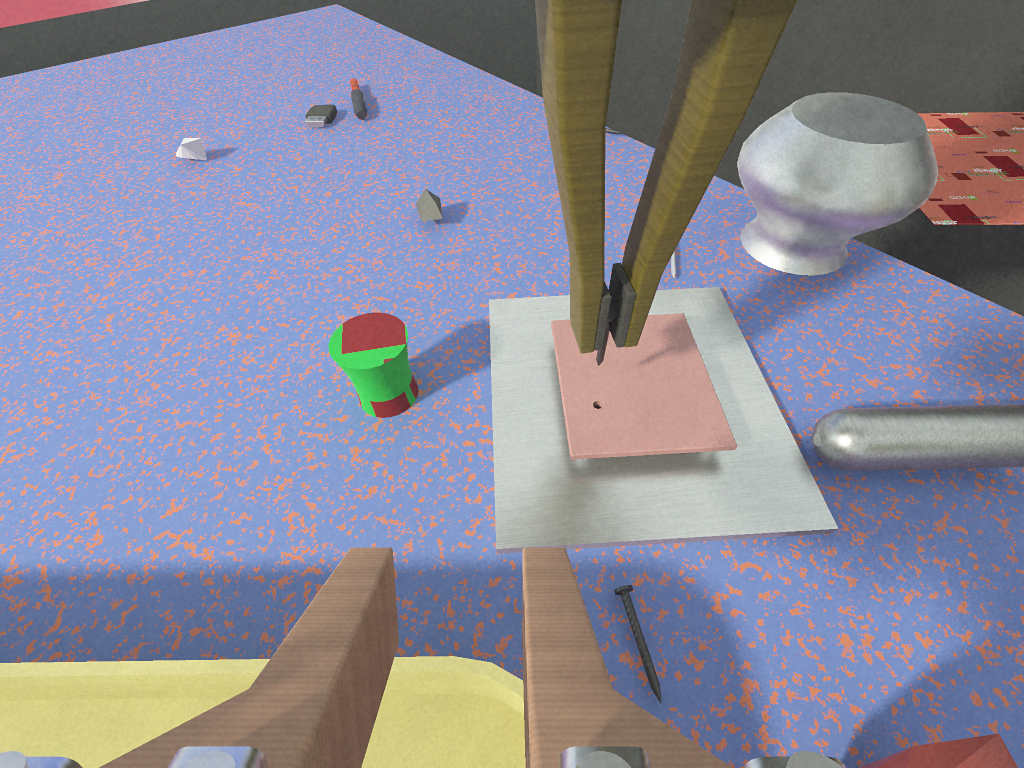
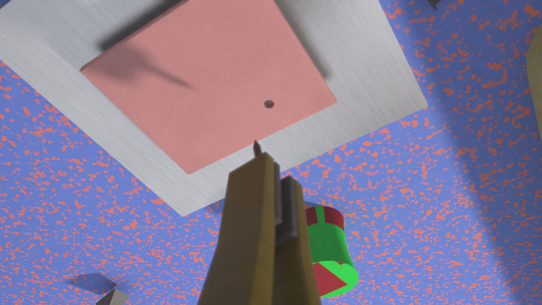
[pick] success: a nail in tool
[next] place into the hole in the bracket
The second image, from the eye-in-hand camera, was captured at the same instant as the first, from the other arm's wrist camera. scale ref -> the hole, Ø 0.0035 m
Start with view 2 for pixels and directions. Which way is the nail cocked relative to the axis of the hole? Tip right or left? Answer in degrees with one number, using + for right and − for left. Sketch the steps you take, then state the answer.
Tip at (255, 140)
10 mm back along its center line: (259, 159)
If it were straight, that would be at (254, 161)
The difference has a component of 4.7 px right
At about 3.28 px/mm, that's 4.7 / 3.28 = 1.4 mm
Its back end leans asin(1.4 / 10) = 8° that way, so its tip points left
Answer: -8
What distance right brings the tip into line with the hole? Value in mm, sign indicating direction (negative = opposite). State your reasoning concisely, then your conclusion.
Tip at (255, 140), hole at (269, 104)
Gap along the axis ≈ 15.1 mm
Pushed straight in, it lands at (256, 112)
Its miss has a component of 12.8 px left
Scale that way ≈ 2.9 px/mm
Offset = 12.8 / 2.9 = 4.4 mm
Answer: 4.4
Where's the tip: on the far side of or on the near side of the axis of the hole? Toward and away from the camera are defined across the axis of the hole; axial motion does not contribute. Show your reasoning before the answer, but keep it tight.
View 2: tip at (255, 140), hole at (269, 104)
View 1: tip at (598, 365), hole at (597, 404)
Let g be the gap along the axis, d the offset away from view 2's camera, and s the offset to the right in view 2
s ≈ -4.4 mm
In view 2 it looks 11.5 mm out along the axis: 0.58 g + 0.82 d + 0.02 s = 11.5
In view 1 it looks -2.2 mm across the axis (right is positive): -0.96 d - 0.27 s = -2.2
Solving: g = 15.0 mm, d = 3.5 mm
Answer: far side
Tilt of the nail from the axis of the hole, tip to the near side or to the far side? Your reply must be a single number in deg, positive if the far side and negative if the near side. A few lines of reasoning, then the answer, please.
If it were straight, the nail would be seen about 40° from end-on
It's seen about 37° from end-on
Its back end leans 40 - 37 = 3° to the near side, so its tip points to the far side
Answer: 3
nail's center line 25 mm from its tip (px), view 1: (607, 320)
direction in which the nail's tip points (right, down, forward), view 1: [0.05, 0.50, 0.86]
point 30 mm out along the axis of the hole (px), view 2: (269, 163)
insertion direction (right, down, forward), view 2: [-0.01, -0.66, 0.75]
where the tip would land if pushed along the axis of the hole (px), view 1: (593, 392)
